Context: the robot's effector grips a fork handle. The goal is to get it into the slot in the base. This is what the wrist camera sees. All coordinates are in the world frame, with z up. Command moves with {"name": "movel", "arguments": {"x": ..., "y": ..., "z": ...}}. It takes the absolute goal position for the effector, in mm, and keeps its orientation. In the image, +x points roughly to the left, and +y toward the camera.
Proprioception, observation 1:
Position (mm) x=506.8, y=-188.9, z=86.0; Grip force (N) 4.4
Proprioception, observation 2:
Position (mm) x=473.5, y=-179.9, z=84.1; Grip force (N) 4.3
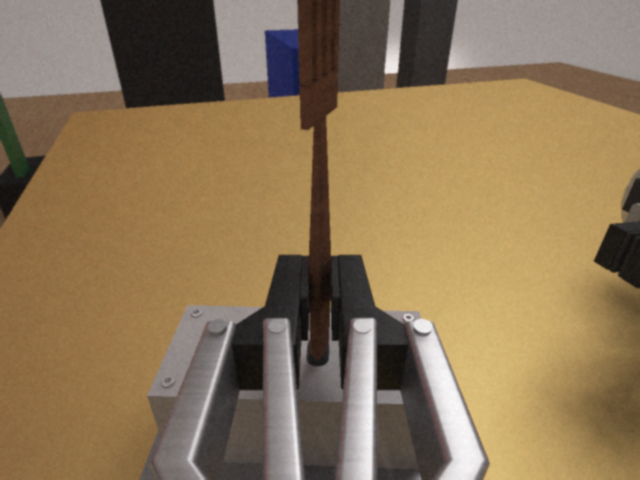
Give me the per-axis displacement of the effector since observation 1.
x=-33.3, y=9.0, z=-1.9
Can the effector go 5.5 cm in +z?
{"name": "movel", "arguments": {"x": 473.5, "y": -179.9, "z": 139.1}}
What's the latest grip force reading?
4.3 N
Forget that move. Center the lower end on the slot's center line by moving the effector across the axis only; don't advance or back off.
{"name": "movel", "arguments": {"x": 474.3, "y": -182.0, "z": 84.1}}
